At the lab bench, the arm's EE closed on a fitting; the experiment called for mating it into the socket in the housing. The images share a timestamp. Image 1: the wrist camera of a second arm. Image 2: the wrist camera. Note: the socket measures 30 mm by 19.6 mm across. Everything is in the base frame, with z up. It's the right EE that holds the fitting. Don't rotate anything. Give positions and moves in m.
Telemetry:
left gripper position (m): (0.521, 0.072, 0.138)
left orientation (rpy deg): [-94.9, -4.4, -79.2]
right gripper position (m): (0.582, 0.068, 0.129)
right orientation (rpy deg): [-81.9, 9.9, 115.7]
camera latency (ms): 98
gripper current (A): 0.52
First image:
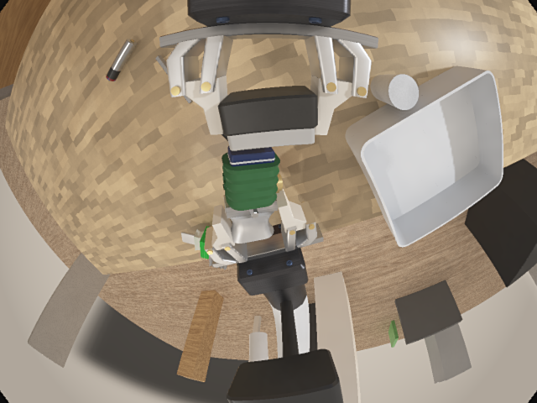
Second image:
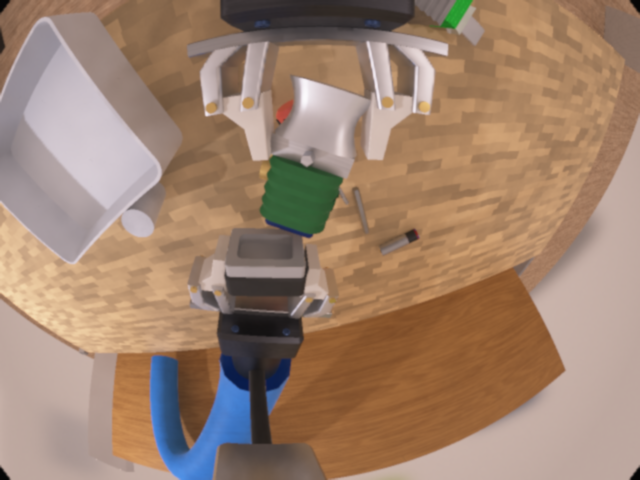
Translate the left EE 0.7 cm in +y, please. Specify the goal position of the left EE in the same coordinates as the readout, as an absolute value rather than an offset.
(0.521, 0.079, 0.138)
